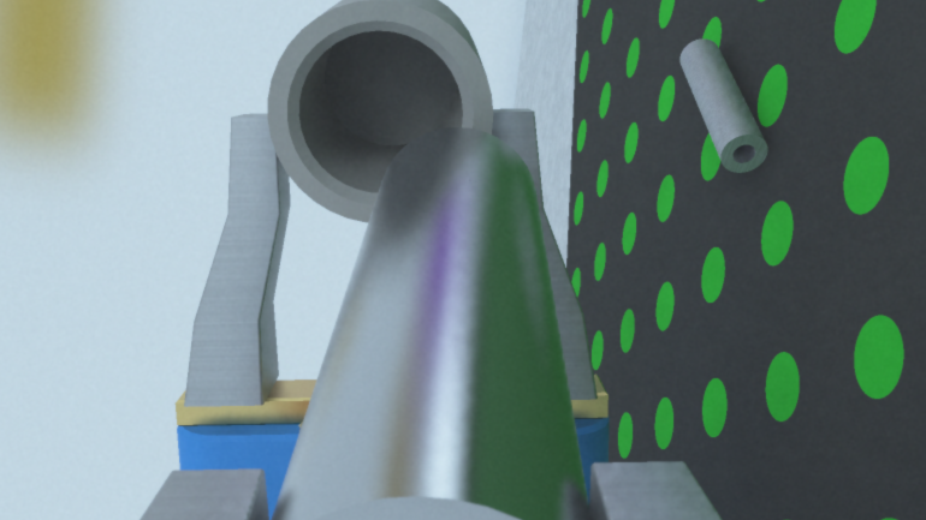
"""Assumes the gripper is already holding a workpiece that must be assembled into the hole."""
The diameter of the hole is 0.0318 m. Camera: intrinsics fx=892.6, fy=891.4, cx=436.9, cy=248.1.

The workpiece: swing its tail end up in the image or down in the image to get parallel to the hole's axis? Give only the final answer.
up

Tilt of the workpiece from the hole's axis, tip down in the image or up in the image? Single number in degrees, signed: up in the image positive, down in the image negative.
3

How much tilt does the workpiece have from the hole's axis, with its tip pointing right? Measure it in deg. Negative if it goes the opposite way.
3

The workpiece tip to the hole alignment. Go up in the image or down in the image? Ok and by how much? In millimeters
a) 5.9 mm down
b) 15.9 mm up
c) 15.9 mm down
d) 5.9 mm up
b

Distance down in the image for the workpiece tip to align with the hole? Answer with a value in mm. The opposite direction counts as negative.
-15.9

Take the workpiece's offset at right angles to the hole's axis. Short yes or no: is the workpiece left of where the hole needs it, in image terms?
No

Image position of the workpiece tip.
(457, 203)

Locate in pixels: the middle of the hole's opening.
(380, 116)

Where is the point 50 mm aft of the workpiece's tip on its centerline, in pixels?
(448, 325)

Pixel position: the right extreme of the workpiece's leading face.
(536, 205)

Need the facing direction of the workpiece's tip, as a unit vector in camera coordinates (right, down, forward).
[0.05, -0.39, 0.92]

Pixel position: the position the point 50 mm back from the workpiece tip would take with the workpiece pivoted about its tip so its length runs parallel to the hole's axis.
(466, 306)

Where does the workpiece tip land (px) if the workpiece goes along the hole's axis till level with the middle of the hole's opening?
(457, 196)
